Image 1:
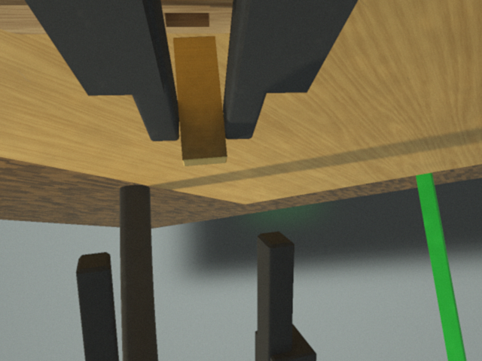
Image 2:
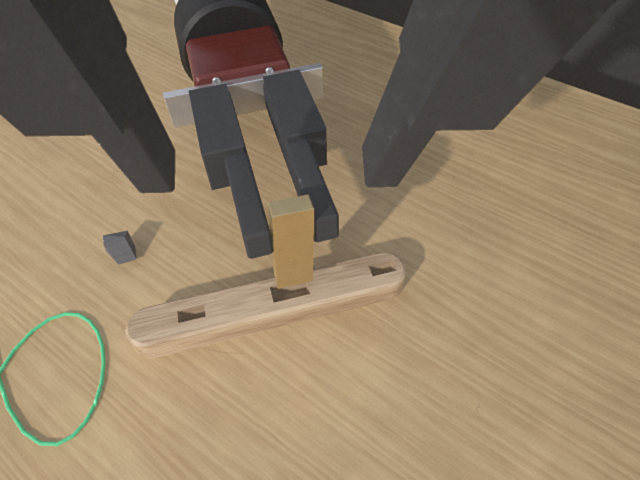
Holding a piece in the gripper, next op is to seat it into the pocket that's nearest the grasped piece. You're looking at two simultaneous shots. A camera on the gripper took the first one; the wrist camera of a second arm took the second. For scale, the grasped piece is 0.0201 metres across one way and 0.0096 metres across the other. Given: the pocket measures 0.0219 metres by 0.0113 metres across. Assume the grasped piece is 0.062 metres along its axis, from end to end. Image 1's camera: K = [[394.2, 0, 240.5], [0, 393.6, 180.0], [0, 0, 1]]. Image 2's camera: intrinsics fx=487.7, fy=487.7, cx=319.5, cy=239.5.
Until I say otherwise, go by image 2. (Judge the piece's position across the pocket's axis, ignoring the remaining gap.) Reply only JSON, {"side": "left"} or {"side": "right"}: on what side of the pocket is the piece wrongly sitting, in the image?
{"side": "right"}
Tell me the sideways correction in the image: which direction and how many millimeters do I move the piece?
Left, 3 mm
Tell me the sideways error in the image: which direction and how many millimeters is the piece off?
Right, 3 mm
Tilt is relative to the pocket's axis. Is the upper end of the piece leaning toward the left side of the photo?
No
